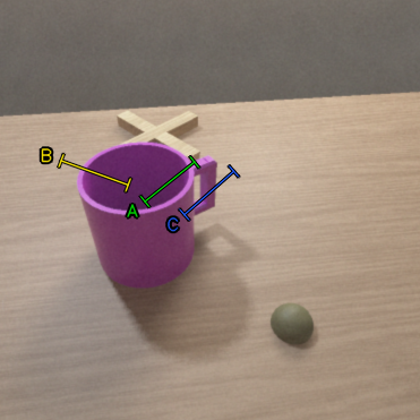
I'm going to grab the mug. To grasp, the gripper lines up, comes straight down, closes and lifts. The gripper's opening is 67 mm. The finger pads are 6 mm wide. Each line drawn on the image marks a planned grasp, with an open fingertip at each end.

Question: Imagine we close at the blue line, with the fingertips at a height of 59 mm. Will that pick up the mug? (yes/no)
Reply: no
